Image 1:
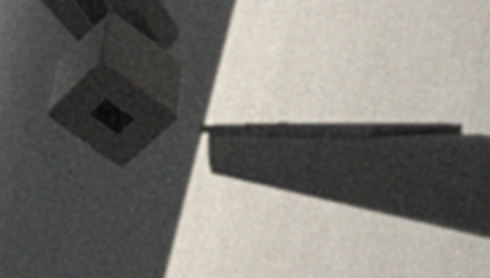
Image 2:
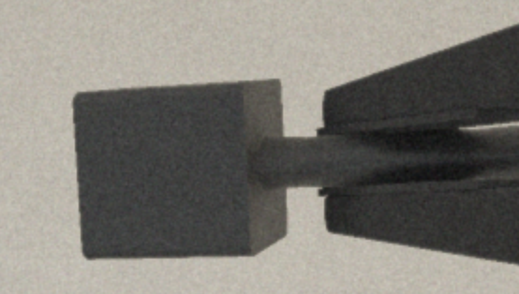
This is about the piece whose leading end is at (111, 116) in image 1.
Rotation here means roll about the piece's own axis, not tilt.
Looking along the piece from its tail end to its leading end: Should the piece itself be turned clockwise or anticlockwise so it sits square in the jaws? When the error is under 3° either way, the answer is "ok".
Clockwise

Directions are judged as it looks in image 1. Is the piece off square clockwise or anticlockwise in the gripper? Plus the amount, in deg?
Clockwise, 5.8°
